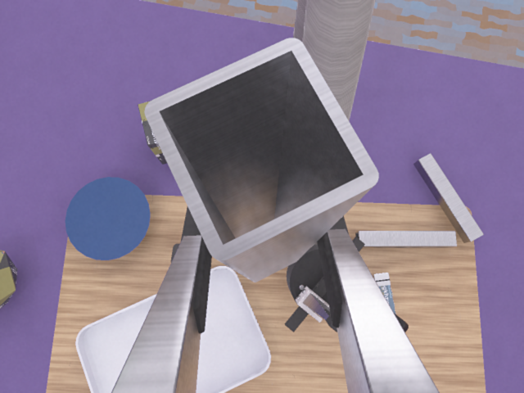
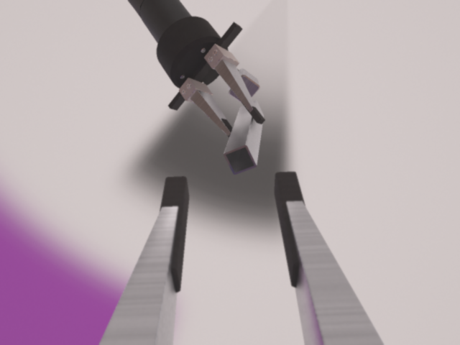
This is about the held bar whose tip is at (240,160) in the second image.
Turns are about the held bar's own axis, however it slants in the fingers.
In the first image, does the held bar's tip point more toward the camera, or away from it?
Away
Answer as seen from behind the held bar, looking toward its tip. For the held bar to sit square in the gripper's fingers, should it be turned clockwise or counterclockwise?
Clockwise
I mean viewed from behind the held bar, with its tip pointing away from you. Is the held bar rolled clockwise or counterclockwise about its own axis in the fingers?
Counterclockwise
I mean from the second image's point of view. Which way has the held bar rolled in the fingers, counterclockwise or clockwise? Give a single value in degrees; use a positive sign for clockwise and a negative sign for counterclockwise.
24.2
